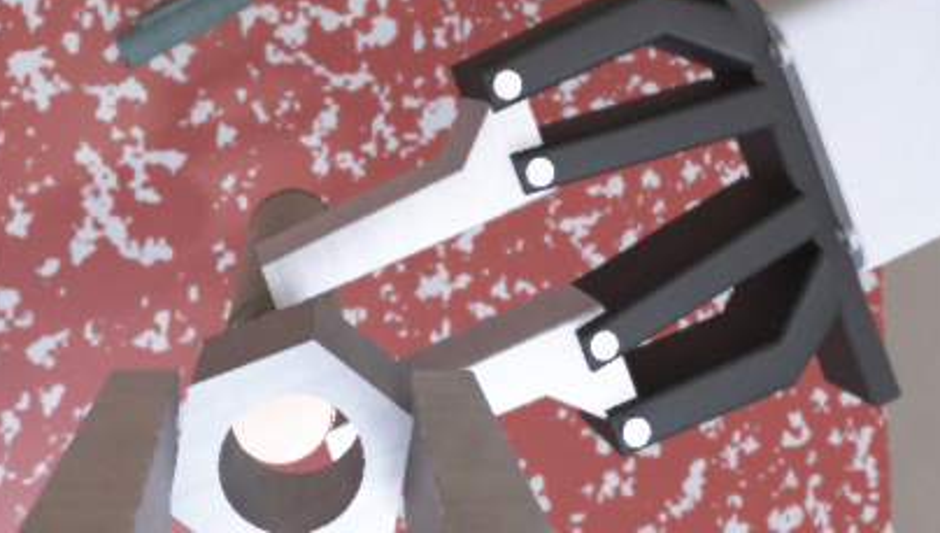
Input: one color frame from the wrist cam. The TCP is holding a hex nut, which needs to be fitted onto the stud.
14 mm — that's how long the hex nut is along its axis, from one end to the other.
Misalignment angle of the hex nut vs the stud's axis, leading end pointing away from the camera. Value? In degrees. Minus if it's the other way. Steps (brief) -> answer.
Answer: If it were straight, the hex nut would be seen about 20° from end-on
It's seen about 26° from end-on
Its rear end leans 26 - 20 = 6° away from the camera, so its leading end points towards the camera
Answer: -6
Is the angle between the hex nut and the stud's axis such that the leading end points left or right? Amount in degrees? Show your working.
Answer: Leading end at (296, 409)
10 mm back along its center line: (293, 449)
If it were straight, that would be at (296, 440)
The difference has a component of 2.5 px left
At about 8.62 px/mm, that's 2.5 / 8.62 = 0.3 mm
Its rear end leans asin(0.3 / 10) = 2° that way, so its leading end points right
Answer: 2° right
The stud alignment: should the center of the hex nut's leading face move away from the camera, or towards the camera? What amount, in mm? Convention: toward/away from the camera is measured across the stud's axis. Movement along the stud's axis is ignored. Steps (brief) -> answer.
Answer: Leading end at (296, 409), stud at (280, 412)
Gap along the axis ≈ 20.5 mm
Pushed straight on, it lands at (298, 356)
Its miss has a component of 55.5 px towards the camera
Scale that way ≈ 7.03 px/mm
Offset = 55.5 / 7.03 = 7.9 mm
Answer: 7.9 mm away
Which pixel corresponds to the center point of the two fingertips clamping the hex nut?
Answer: (293, 442)
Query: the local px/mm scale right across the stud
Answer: 7.0
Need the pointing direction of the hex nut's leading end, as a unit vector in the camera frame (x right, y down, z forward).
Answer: [-0.06, -0.08, 0.99]
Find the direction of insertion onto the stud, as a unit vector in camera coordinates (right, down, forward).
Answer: [-0.09, 0.02, 1.00]
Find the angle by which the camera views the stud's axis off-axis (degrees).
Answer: 20
